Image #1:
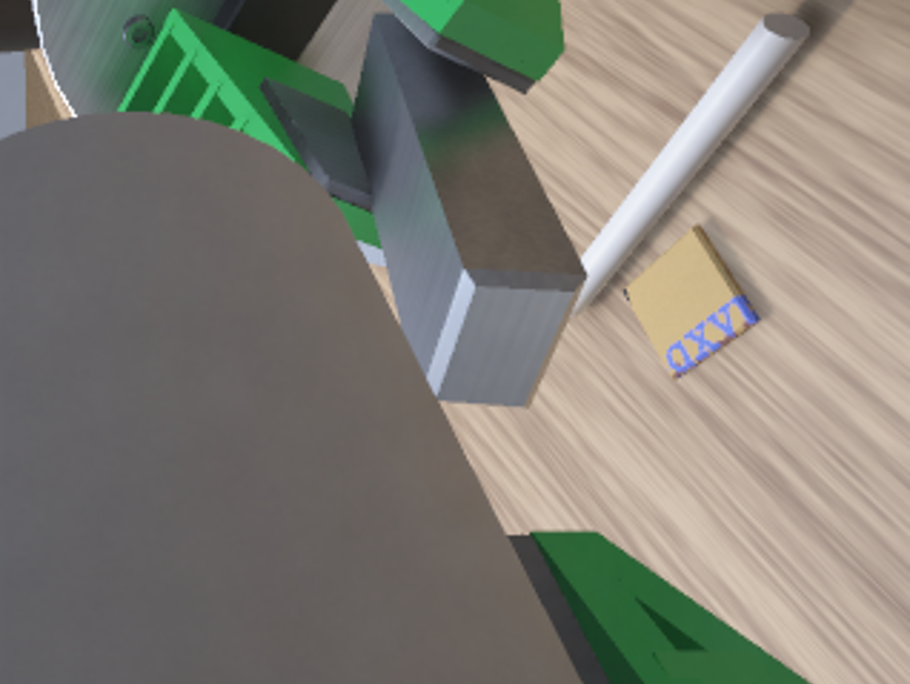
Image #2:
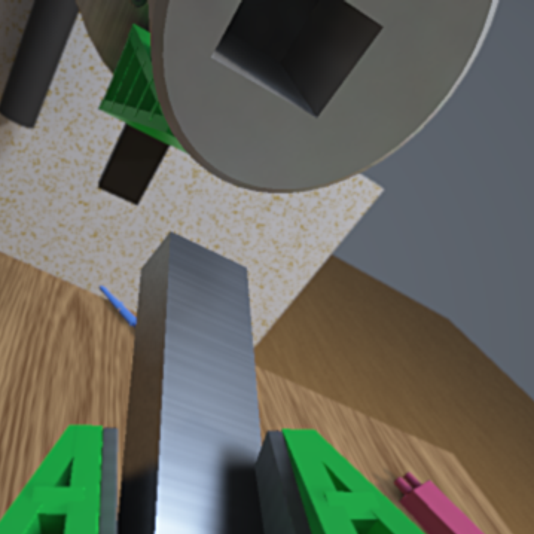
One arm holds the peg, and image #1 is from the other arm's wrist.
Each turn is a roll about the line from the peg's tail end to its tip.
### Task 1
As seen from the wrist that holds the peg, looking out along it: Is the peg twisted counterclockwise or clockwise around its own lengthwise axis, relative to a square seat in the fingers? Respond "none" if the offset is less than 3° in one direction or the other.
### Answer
clockwise

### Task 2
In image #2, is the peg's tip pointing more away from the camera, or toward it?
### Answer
away
